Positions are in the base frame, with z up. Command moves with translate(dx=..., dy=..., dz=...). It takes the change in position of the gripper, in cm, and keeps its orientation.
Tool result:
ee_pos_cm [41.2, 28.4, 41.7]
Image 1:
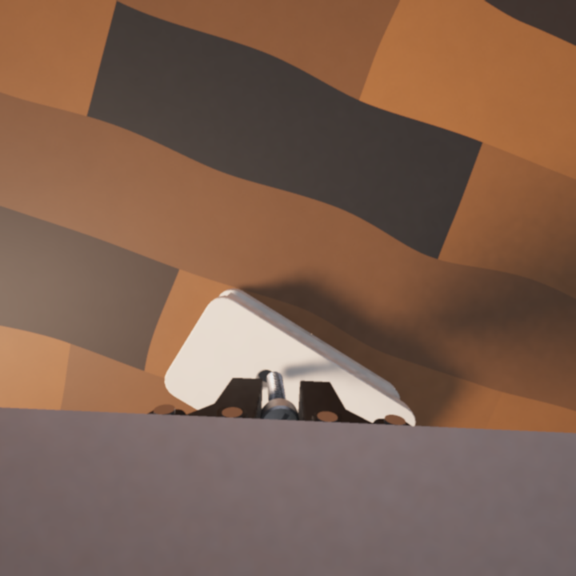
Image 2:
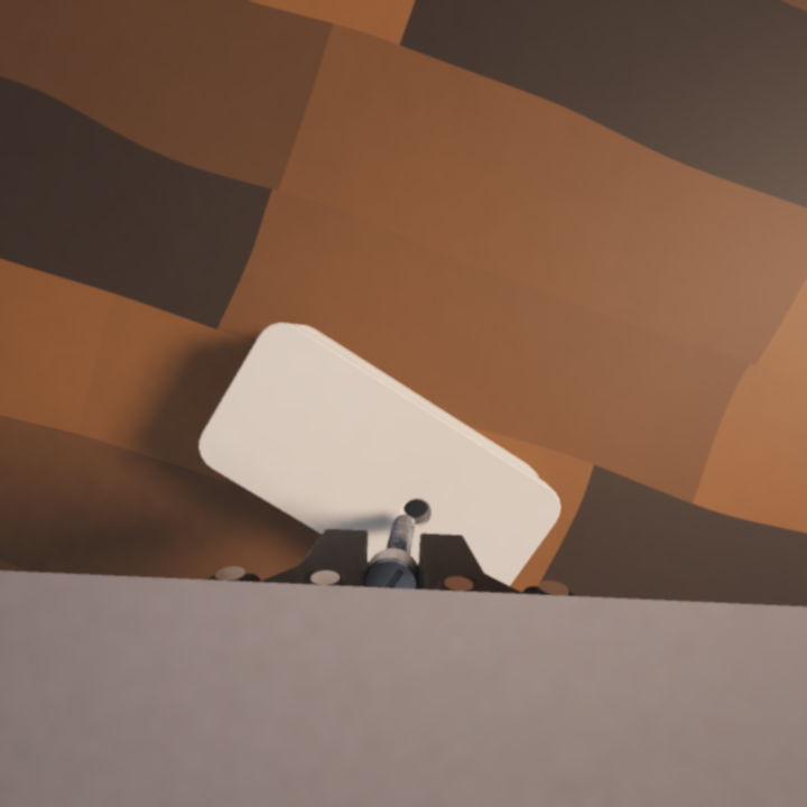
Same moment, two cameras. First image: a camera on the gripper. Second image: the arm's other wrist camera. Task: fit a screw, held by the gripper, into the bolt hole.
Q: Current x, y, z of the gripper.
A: [41.2, 28.4, 41.7]

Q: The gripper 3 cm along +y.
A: translate(dx=0.0, dy=3.0, dz=0.0)
